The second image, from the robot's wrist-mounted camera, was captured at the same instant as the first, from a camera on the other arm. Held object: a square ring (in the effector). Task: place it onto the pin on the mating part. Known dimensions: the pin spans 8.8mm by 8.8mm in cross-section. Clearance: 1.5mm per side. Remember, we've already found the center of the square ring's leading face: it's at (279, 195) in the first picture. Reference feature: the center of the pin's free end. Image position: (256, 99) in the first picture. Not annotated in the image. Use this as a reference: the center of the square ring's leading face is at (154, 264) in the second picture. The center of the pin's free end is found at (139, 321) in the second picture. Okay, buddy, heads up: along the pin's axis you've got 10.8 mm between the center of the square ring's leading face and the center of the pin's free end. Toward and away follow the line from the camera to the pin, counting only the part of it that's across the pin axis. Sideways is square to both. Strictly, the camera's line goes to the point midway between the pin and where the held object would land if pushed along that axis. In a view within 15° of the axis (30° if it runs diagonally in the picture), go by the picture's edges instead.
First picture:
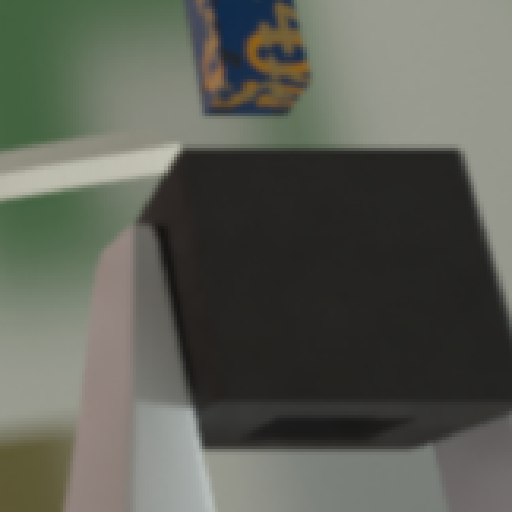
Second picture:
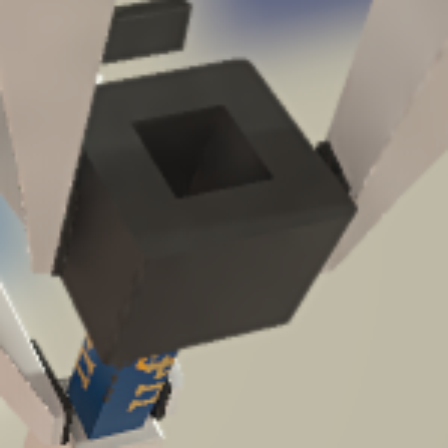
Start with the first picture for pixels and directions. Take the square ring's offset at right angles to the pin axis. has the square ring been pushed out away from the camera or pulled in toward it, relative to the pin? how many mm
pulled in toward the camera, 1 mm
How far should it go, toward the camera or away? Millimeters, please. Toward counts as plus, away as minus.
-1 mm
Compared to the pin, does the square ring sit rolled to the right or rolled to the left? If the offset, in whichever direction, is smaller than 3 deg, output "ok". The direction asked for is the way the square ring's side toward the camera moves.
ok
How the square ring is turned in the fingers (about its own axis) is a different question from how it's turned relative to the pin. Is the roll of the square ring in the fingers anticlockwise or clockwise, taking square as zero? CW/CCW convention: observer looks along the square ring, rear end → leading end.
Anticlockwise
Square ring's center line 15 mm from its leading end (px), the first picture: (310, 355)
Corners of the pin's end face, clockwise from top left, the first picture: (224, 81), (312, 81), (285, 116), (203, 116)
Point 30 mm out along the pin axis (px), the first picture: (316, 406)
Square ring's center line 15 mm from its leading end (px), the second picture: (186, 186)
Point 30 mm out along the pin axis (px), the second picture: (201, 170)
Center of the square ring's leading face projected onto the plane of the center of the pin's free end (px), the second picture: (135, 312)
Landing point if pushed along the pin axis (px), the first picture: (259, 93)
